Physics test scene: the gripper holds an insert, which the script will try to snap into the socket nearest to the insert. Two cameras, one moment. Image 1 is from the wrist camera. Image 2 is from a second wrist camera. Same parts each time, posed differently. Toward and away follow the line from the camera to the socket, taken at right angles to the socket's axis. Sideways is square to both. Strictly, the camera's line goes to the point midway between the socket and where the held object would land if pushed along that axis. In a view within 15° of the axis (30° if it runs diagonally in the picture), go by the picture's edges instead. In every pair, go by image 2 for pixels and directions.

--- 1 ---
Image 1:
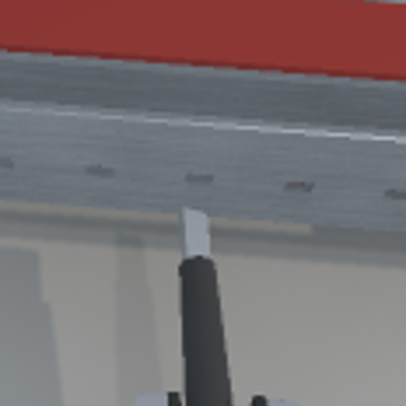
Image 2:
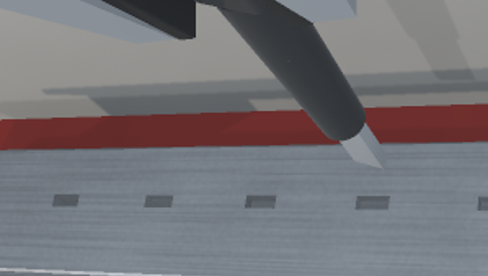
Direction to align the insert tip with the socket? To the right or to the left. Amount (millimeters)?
1.0 mm left
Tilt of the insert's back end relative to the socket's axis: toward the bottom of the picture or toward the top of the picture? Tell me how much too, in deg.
2° up

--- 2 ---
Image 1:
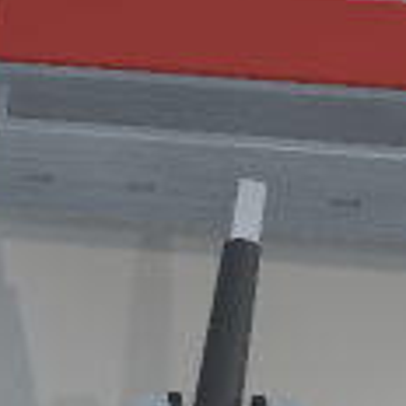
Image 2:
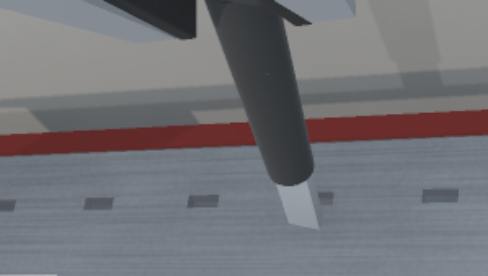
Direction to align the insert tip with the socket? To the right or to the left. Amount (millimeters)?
3.0 mm right
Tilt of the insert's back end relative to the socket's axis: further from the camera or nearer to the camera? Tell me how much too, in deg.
5° further

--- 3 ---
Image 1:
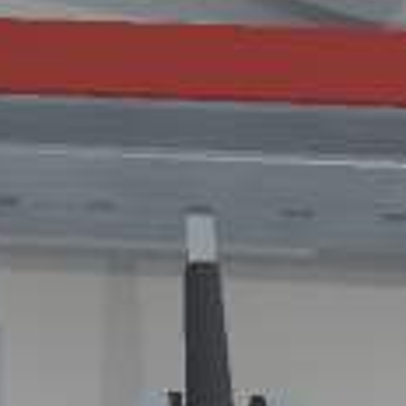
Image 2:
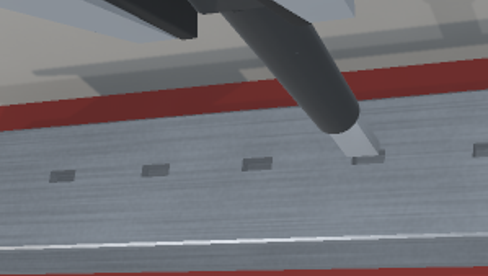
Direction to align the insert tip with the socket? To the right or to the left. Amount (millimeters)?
0.0 mm
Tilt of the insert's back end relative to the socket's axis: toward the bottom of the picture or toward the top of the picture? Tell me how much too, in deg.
0°
